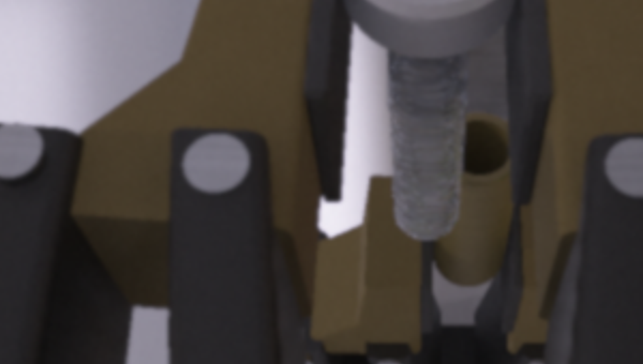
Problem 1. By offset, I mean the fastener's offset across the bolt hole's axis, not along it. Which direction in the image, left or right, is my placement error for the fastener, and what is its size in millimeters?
Left, 6.1 mm

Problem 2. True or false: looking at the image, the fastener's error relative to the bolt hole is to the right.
False

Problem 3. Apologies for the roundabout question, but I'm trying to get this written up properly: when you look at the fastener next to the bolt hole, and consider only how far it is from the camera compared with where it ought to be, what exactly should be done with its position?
Move it farther from the camera

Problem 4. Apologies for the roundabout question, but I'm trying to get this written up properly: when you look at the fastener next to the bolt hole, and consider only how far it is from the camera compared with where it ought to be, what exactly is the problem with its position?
It's too close to the camera
